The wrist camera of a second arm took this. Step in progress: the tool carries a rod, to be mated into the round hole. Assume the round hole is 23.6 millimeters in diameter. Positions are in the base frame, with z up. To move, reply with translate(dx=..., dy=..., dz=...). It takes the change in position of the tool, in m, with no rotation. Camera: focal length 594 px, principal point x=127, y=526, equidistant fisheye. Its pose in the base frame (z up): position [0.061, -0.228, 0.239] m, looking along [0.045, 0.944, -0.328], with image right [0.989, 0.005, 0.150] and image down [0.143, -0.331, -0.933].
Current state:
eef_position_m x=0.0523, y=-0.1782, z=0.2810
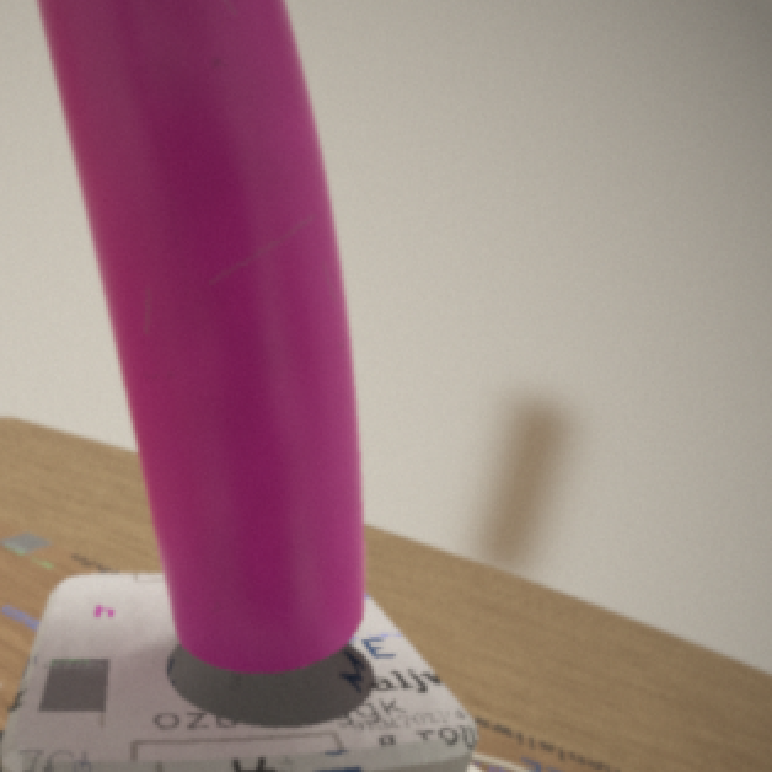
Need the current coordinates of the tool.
x=0.0523, y=-0.1782, z=0.2810

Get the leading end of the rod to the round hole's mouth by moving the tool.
translate(dx=0.0002, dy=-0.0048, dz=-0.0038)
